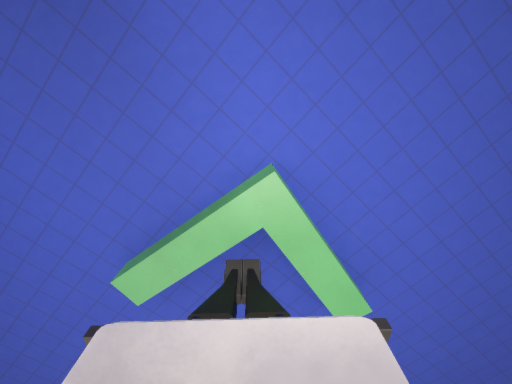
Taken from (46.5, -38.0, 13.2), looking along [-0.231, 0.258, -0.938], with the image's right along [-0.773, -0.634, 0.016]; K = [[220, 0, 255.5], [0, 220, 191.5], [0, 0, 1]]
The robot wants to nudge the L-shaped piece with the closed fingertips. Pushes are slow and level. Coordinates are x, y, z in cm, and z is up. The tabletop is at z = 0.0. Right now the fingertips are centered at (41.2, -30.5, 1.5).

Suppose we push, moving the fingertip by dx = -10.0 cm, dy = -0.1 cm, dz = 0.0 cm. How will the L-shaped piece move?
It slides along with almost no turn.

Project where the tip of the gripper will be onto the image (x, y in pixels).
(350, 331)
